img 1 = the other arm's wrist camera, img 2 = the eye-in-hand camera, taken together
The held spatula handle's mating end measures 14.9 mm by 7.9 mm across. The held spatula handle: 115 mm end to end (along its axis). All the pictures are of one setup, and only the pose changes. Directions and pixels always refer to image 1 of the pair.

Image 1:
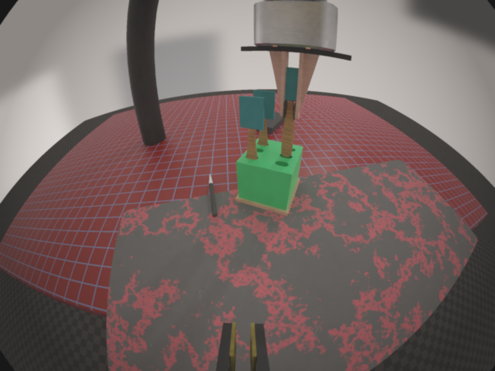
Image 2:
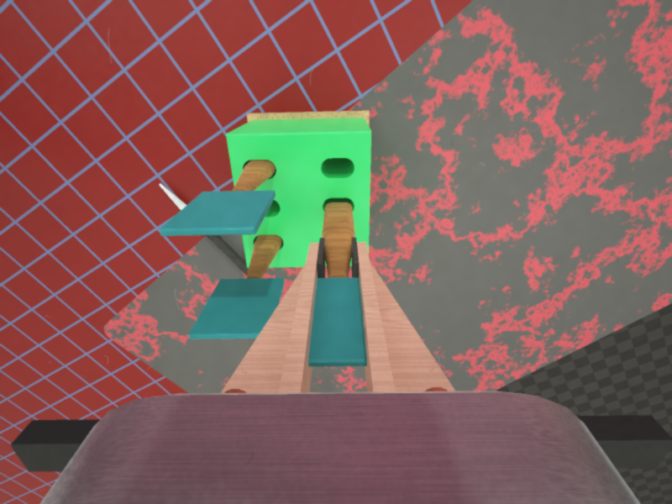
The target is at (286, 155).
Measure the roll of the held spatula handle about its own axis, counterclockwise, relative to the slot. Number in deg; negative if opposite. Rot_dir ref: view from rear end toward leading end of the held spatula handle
0
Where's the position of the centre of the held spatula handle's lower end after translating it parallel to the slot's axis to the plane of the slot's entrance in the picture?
(286, 155)

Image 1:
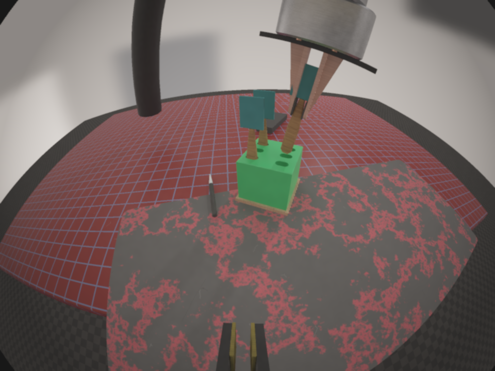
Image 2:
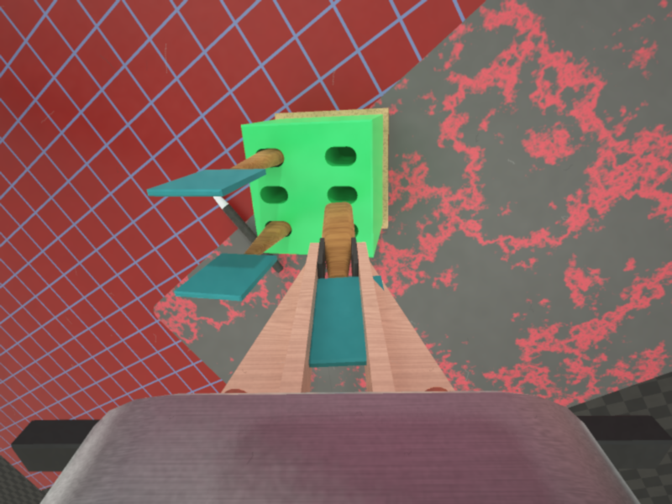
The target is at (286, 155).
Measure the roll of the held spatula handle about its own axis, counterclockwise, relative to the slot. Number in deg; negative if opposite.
1
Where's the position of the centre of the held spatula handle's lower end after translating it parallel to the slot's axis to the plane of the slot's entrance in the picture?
(284, 157)

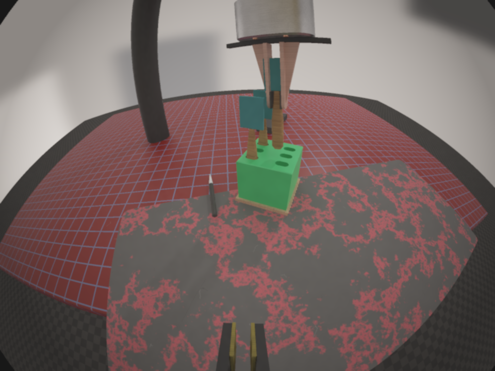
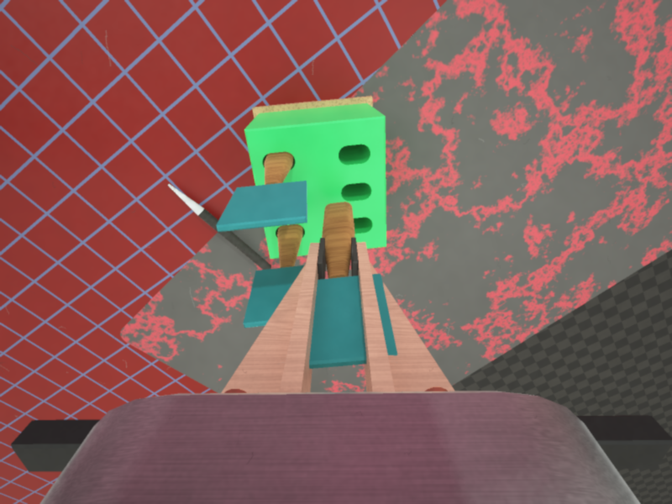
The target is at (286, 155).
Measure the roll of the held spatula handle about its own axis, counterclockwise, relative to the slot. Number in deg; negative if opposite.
2
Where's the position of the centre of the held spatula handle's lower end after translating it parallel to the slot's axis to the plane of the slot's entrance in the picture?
(277, 155)

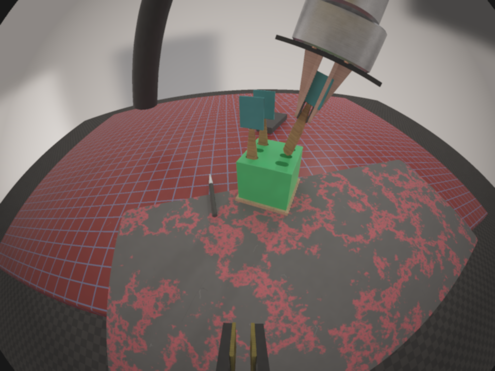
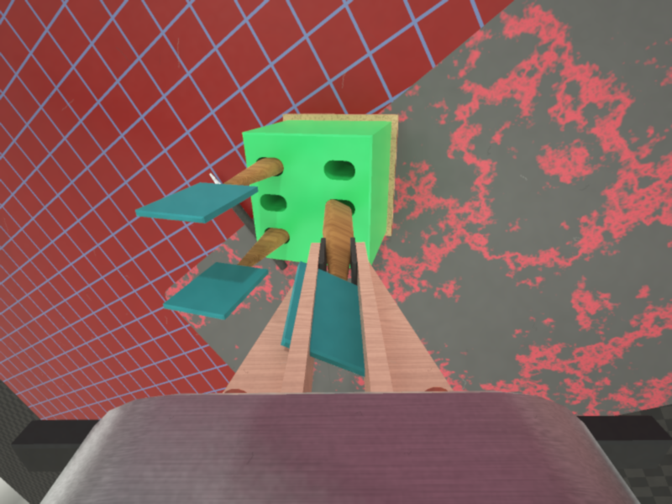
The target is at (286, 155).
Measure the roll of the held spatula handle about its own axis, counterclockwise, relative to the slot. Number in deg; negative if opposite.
-28
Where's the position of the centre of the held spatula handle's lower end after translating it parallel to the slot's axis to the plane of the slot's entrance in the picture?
(286, 155)
